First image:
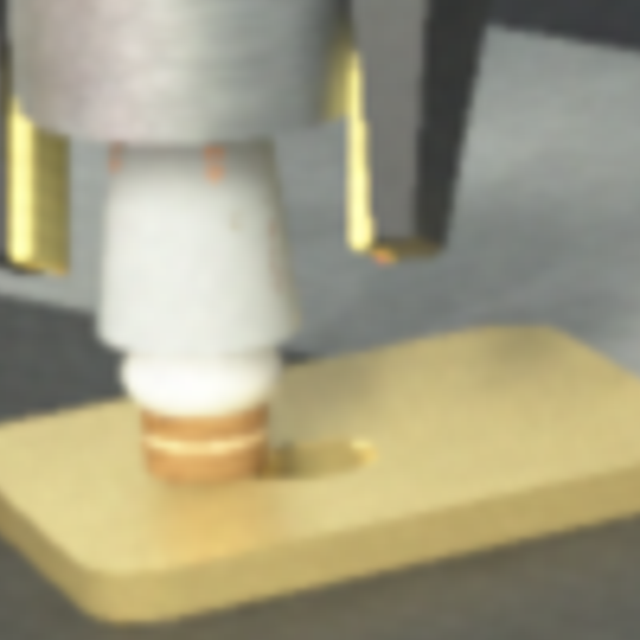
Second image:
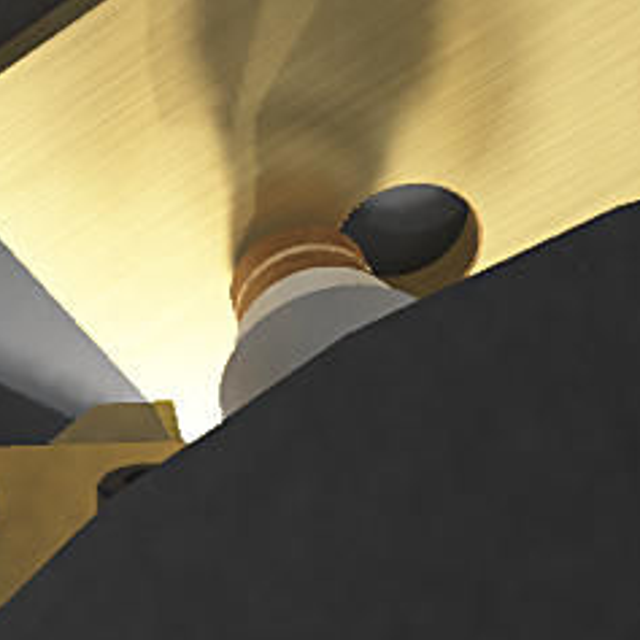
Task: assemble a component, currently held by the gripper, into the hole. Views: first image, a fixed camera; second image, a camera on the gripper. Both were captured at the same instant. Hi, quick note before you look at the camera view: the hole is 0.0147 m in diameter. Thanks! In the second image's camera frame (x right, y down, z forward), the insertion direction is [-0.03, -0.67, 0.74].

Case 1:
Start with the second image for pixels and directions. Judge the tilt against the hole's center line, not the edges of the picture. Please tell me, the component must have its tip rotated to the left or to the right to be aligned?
To the right.
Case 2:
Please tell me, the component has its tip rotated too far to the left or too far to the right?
Too far to the left.
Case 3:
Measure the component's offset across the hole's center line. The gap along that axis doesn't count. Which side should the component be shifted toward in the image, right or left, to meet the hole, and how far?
Right, 11.4 mm
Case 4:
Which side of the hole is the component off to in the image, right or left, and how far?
Left, 11.4 mm
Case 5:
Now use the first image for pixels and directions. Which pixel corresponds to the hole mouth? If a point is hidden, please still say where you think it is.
(310,460)
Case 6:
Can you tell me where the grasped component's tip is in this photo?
(207,465)
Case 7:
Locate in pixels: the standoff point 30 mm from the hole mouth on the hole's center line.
(277,205)
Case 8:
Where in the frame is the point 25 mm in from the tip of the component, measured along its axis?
(197,253)
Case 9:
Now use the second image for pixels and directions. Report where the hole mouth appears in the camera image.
(406,248)
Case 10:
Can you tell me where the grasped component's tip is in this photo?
(296,281)
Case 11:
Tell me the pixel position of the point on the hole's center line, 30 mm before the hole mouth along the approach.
(474,448)
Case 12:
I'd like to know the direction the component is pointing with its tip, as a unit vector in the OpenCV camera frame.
[-0.12, -0.66, 0.74]
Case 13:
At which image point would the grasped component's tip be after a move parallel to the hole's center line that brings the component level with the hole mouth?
(295,277)
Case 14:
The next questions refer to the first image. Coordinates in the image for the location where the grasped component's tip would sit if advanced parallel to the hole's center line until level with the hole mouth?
(208,472)
